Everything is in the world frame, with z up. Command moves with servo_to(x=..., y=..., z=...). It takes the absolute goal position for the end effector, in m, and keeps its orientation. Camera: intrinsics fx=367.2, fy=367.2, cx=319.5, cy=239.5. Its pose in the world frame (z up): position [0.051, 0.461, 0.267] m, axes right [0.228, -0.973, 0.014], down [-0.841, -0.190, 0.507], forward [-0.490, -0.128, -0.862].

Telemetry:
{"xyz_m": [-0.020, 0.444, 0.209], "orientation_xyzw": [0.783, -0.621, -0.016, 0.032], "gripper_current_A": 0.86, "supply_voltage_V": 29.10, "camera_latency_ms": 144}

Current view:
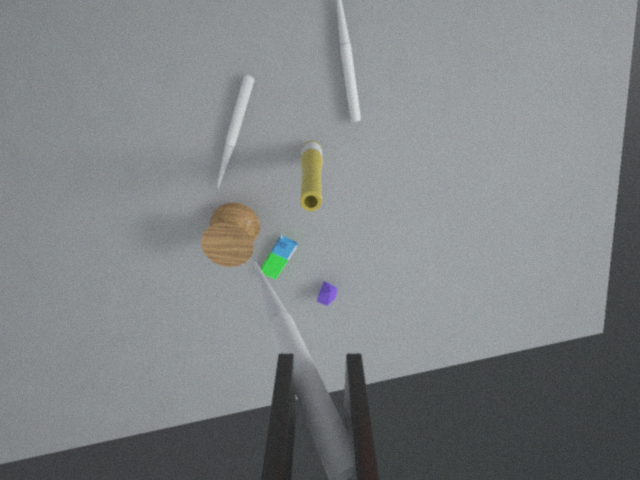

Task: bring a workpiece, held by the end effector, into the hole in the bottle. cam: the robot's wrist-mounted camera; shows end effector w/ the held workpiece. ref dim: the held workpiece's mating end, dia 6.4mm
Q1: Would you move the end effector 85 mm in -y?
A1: servo_to(x=-0.020, y=0.359, z=0.209)

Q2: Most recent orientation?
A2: [0.783, -0.621, -0.016, 0.032]
